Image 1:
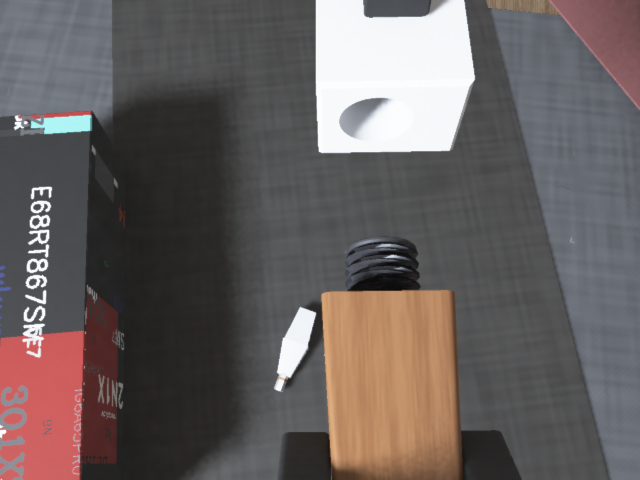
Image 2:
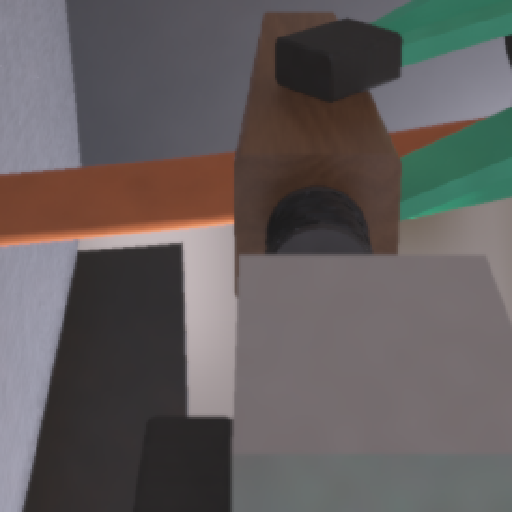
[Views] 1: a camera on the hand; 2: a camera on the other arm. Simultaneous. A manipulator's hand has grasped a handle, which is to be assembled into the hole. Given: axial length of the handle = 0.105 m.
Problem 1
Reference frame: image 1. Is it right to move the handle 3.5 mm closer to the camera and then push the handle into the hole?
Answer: Yes. It's already straight, so go ahead.
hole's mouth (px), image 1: (376, 120)
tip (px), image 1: (380, 249)
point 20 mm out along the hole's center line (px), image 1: (380, 196)
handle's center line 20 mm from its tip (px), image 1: (385, 340)
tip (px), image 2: (320, 274)
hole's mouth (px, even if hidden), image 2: (362, 403)
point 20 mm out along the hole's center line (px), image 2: (350, 314)
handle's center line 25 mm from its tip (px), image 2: (313, 199)
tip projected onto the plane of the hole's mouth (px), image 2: (333, 404)
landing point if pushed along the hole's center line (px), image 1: (374, 129)
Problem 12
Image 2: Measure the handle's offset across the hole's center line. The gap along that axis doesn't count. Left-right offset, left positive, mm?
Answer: 3.5 mm
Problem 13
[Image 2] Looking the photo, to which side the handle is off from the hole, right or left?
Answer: Left
